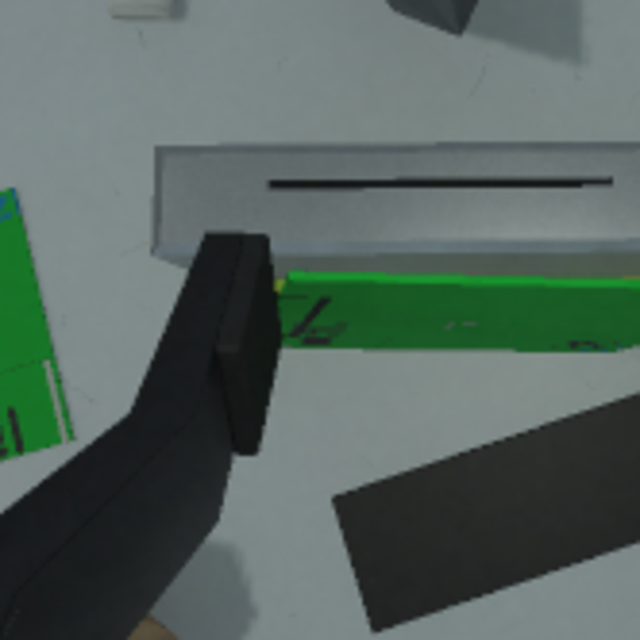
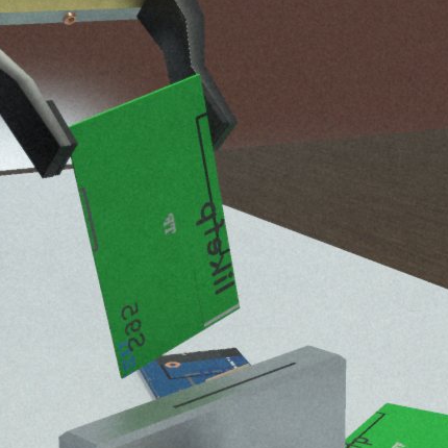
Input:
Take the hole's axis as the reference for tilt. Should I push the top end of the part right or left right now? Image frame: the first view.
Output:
Left

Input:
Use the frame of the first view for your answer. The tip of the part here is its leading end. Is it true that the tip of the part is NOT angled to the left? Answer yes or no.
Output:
no

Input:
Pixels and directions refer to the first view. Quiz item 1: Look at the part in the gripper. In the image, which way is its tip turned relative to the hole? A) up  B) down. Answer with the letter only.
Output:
B

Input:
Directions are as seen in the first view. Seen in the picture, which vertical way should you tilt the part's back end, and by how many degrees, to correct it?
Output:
Down, 2°

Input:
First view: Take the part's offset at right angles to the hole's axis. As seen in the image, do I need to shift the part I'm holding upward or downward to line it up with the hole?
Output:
upward

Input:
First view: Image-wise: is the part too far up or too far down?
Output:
Too far down

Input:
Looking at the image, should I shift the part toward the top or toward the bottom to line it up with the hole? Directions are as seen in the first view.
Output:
Shift it toward the top of the image.
